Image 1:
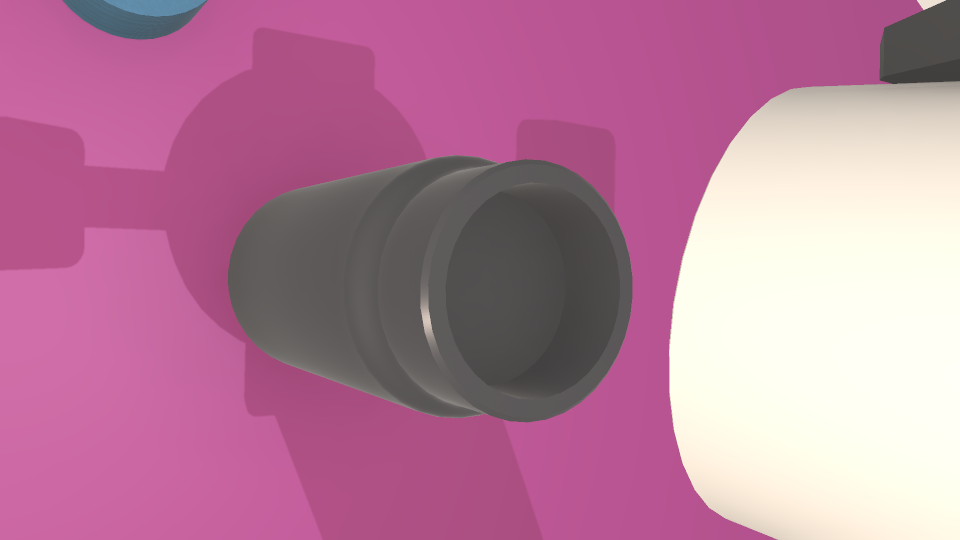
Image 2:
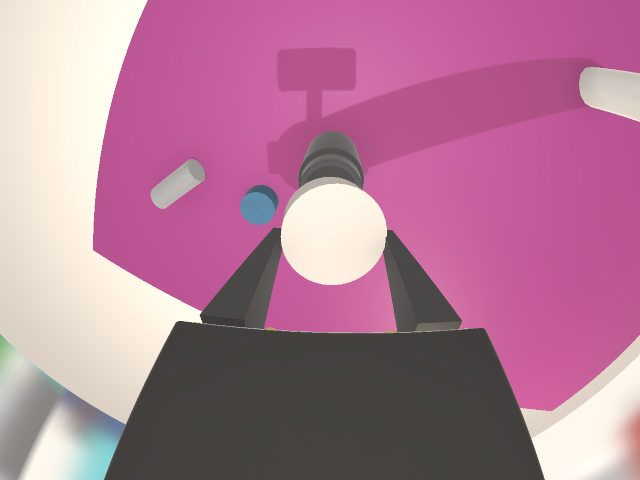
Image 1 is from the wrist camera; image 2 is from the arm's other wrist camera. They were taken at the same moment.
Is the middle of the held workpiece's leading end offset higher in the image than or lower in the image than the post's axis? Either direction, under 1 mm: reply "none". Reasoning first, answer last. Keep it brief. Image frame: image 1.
Leading end at (790, 308), post at (539, 290)
Gap along the axis ≈ 50.6 mm
Pushed straight on, it lands at (539, 292)
Its miss has a component of 1.4 px down in the image
Scale that way ≈ 5.65 px/mm
Offset = 1.4 / 5.65 = 0.2 mm
=> none
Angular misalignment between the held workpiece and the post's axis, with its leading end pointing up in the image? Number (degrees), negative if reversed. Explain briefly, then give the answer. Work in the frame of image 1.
Leading end at (790, 308)
10 mm back along its center line: (877, 323)
If it were straight, that would be at (869, 313)
The difference has a component of 9.9 px down in the image
At about 9.01 px/mm, that's 9.9 / 9.01 = 1.1 mm
Its tail end leans asin(1.1 / 10) = 6° that way, so its leading end points up in the image
=> 6
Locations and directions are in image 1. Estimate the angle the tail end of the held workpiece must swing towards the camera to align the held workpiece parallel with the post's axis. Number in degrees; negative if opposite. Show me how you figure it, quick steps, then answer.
Leading end at (790, 308)
10 mm back along its center line: (877, 323)
If it were straight, that would be at (869, 313)
The difference has a component of 10.2 px away from the camera
At about 5.16 px/mm, that's 10.2 / 5.16 = 2.0 mm
Its tail end leans asin(2.0 / 10) = 12° that way, so its leading end points towards the camera
=> 12
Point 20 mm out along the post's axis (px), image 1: (616, 295)
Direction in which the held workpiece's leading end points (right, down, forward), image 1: [-0.67, -0.13, 0.73]
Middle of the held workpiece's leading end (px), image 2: (329, 222)
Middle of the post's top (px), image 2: (330, 190)
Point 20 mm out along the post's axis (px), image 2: (330, 201)
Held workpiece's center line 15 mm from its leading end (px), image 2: (332, 230)
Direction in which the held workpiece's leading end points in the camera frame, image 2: [-0.10, -0.32, 0.94]
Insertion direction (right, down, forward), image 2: [0.03, -0.50, 0.87]
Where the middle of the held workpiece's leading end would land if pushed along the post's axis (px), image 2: (330, 190)
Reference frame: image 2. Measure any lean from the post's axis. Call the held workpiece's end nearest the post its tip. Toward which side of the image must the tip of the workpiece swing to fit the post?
Right
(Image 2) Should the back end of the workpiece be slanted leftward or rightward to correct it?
It should be slanted leftward.
